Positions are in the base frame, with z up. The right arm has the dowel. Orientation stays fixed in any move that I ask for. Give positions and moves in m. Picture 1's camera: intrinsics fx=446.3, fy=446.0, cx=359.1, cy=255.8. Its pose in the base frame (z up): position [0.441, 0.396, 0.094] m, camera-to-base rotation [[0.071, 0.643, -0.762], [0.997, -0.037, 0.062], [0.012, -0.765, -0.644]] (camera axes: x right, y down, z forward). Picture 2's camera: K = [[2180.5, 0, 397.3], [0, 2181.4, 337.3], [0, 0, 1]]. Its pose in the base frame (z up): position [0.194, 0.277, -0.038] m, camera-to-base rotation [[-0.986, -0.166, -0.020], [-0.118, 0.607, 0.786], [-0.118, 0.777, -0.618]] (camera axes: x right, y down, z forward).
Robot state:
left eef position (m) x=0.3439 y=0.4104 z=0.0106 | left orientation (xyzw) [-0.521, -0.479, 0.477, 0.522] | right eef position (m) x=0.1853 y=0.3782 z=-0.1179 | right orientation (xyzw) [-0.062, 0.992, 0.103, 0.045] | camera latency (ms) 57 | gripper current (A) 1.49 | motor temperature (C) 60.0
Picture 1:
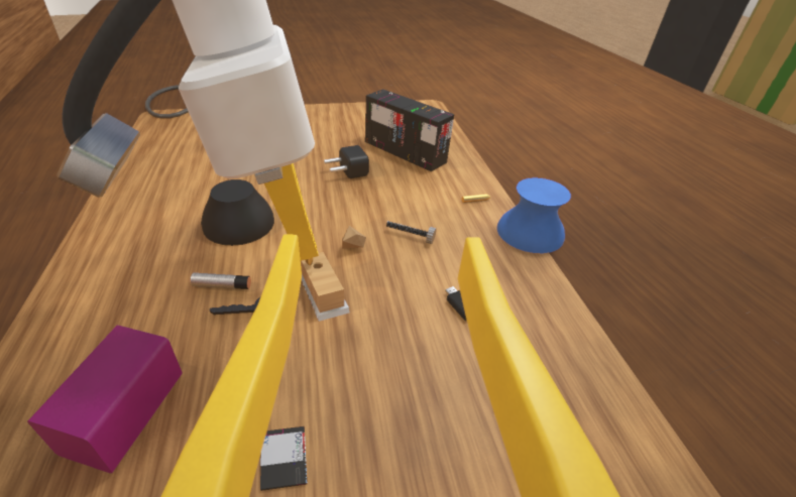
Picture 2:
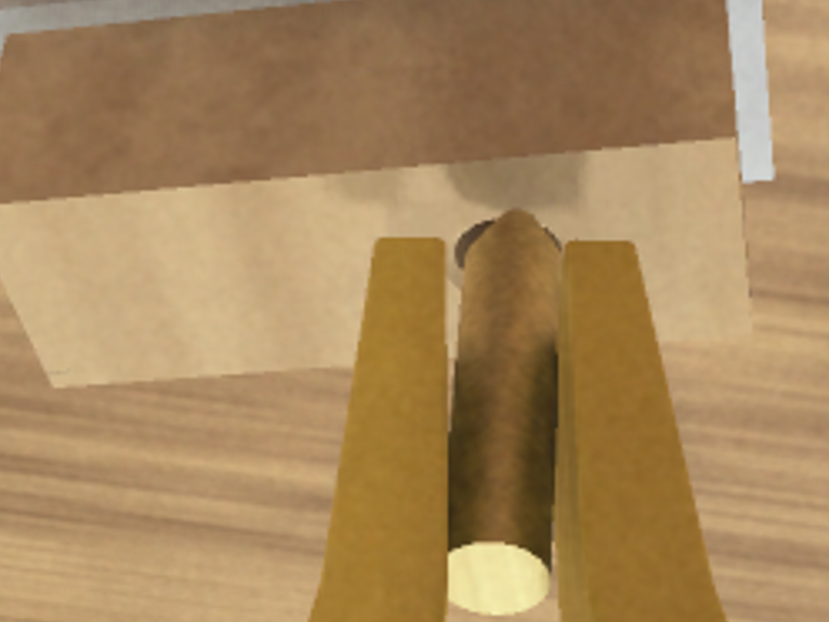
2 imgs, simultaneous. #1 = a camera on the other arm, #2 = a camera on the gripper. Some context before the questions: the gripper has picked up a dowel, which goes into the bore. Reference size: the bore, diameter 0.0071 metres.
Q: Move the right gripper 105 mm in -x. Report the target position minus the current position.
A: x=-0.1050 y=0.0000 z=0.0000
